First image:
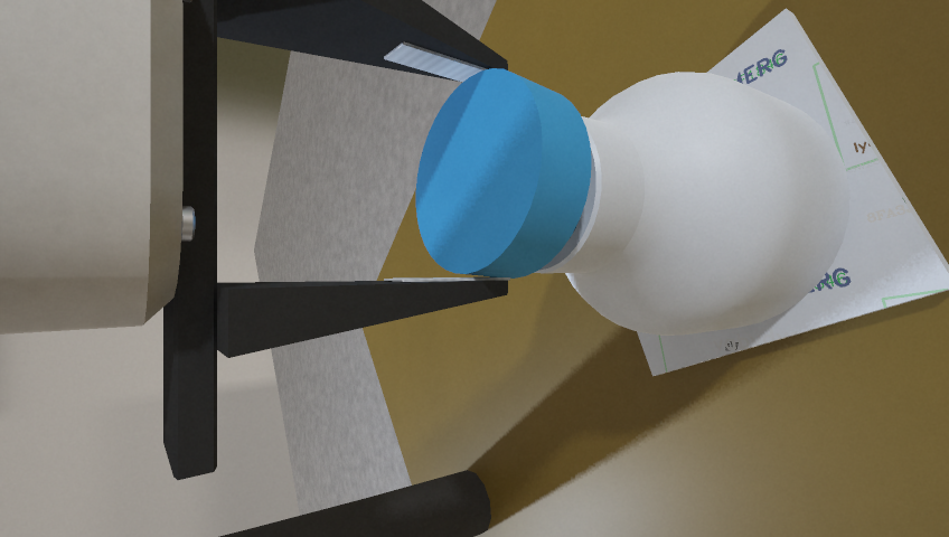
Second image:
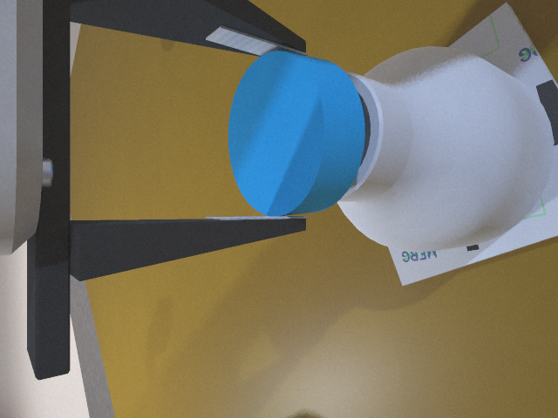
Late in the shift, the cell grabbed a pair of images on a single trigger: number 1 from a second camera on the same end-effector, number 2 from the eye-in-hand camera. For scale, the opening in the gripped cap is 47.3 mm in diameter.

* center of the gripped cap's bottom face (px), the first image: (516, 185)
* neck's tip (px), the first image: (536, 193)
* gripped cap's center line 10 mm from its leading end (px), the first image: (488, 177)
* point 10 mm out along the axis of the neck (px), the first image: (508, 189)
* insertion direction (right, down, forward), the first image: [0.83, 0.00, 0.56]
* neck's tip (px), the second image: (326, 136)
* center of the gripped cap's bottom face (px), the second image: (307, 138)
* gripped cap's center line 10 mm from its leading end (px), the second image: (284, 137)
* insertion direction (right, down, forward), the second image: [0.76, 0.00, 0.65]
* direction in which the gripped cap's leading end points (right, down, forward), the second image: [0.80, -0.08, 0.60]
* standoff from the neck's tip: 8.3 mm
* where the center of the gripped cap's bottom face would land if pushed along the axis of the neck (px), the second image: (324, 140)
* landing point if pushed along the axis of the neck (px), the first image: (539, 188)
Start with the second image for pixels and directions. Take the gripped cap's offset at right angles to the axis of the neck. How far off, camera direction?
0.9 mm too far from the camera.
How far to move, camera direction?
0.9 mm toward the camera.
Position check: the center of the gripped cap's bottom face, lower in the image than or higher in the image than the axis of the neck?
lower
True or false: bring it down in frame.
False
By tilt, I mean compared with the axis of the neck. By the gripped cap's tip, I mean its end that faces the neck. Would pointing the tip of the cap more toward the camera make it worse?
Yes
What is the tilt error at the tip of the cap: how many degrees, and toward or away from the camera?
2° toward the camera
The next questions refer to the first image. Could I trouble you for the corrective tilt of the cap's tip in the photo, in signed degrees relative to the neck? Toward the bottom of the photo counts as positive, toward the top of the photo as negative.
-5°
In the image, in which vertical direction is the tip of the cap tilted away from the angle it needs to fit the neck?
Down
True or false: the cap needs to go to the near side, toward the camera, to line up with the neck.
False
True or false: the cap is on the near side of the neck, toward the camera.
True
